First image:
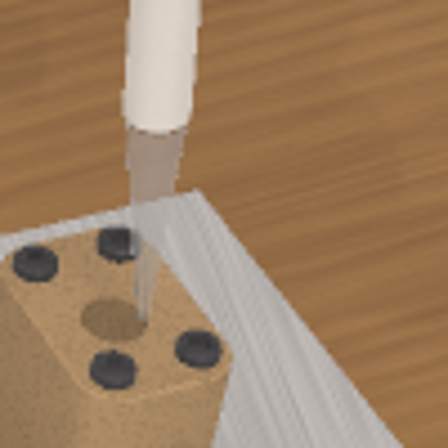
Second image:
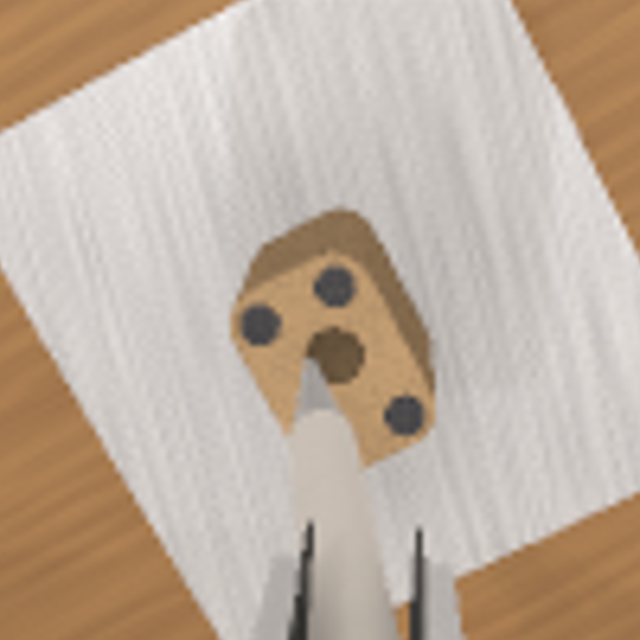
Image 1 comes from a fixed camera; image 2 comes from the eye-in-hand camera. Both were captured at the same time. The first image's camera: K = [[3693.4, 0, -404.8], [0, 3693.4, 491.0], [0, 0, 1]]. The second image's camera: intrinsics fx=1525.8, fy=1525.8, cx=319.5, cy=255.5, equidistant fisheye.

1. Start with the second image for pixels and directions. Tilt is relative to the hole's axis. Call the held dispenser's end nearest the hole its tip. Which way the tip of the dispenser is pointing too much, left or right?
It points too much to the left.
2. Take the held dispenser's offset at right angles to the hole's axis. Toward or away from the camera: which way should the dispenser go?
Toward the camera
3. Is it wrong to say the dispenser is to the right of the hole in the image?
Yes
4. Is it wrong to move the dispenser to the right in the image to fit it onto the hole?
No
